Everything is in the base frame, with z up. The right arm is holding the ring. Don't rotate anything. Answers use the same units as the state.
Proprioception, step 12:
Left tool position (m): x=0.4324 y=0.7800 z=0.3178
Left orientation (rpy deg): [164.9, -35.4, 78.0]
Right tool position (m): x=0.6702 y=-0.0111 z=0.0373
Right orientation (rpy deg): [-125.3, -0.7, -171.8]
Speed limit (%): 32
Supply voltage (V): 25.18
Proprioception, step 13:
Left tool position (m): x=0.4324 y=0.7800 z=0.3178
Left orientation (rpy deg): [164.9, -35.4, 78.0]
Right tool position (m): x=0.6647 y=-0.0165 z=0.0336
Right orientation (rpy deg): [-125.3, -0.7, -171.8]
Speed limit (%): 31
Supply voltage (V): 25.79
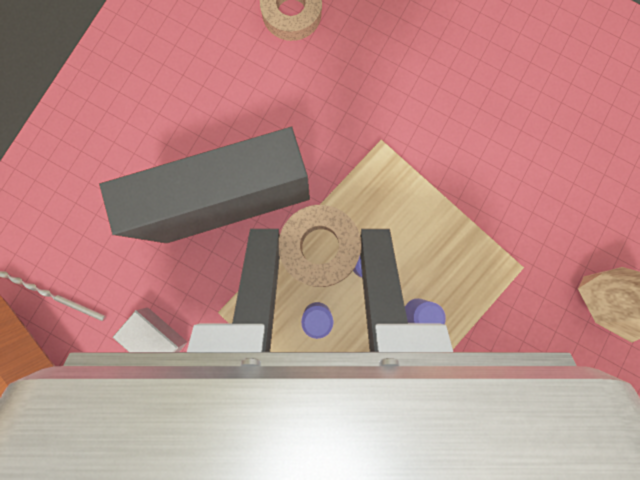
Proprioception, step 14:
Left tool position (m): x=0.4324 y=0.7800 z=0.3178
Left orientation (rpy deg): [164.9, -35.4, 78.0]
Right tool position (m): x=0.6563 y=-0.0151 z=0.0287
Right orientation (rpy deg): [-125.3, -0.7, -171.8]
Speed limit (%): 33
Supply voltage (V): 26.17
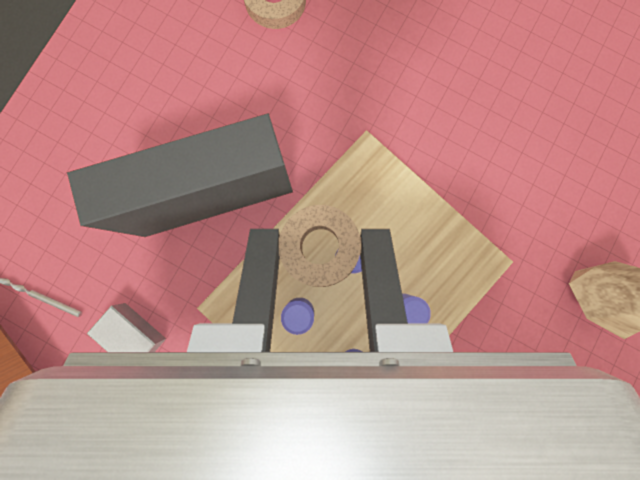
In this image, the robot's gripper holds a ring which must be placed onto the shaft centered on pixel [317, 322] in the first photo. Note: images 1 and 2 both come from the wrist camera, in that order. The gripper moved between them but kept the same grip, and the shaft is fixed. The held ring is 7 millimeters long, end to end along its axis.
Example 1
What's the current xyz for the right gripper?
x=0.6563 y=-0.0151 z=0.0287
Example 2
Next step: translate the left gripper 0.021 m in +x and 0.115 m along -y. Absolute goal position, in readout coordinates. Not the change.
x=0.4534 y=0.6650 z=0.3178
